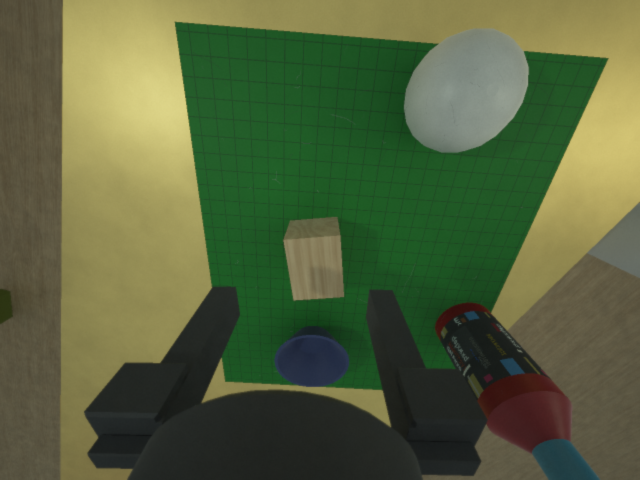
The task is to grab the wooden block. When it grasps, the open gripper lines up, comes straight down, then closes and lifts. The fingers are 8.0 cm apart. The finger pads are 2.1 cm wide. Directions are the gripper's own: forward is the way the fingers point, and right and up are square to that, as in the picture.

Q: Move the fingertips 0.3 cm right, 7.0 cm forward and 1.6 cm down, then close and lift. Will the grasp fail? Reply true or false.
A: false

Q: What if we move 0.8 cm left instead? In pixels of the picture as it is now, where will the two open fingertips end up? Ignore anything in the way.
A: [225, 300] and [354, 303]

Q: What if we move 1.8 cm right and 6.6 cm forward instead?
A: [282, 252] and [375, 254]

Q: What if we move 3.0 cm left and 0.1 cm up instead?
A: [188, 298] and [318, 301]

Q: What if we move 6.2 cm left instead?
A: [138, 299] and [267, 301]

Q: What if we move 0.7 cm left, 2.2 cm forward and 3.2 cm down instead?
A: [243, 316] and [349, 318]

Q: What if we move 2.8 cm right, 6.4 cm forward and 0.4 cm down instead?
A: [294, 256] and [387, 258]

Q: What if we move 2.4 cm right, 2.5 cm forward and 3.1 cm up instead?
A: [281, 239] and [402, 241]

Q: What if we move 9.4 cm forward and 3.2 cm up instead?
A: [266, 206] and [353, 208]
